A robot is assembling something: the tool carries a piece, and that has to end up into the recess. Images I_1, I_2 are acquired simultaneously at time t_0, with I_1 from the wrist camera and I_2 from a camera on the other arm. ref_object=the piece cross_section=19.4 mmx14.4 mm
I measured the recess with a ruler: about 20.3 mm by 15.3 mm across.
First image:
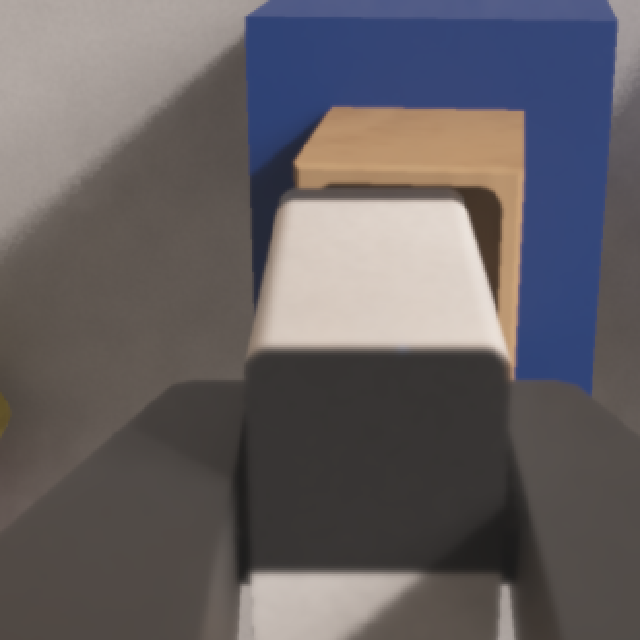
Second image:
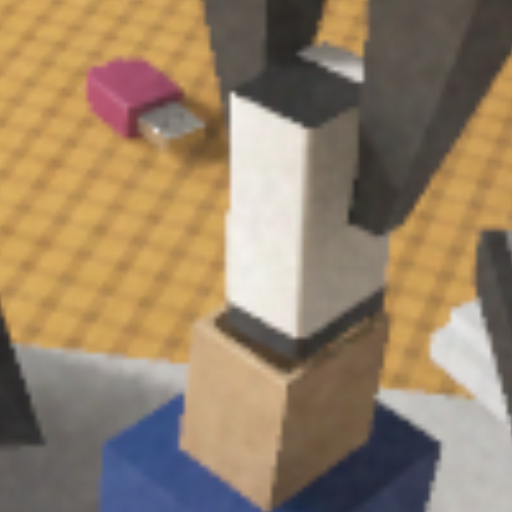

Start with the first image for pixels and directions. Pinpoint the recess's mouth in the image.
[405, 307]
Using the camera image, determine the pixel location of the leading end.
[371, 308]
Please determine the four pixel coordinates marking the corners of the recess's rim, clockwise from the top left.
[311, 182], [504, 186], [494, 425], [314, 418]
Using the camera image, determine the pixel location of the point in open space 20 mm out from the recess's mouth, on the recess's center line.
[384, 394]
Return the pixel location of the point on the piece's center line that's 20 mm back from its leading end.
[373, 398]
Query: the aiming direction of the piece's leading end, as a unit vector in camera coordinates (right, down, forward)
[0.00, -0.40, 0.91]
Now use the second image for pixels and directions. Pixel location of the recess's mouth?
[294, 318]
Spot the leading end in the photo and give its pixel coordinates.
[306, 312]
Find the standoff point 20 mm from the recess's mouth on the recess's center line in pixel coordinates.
[311, 208]
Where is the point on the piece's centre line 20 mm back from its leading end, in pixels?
[312, 194]
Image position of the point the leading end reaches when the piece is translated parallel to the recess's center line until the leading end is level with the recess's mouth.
[303, 329]
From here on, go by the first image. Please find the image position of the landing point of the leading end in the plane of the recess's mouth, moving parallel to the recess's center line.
[374, 296]
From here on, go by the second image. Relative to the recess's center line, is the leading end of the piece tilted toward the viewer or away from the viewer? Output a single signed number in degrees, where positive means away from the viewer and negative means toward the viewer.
-3
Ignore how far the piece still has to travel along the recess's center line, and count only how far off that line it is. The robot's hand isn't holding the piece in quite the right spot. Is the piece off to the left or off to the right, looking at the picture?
It's off to the right.
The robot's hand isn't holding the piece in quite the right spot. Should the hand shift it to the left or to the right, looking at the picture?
It should shift it to the left.
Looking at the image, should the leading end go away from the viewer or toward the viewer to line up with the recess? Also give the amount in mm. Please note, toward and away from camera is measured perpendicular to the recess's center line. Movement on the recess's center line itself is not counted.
2.2 mm away
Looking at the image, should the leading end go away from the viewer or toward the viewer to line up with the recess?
away
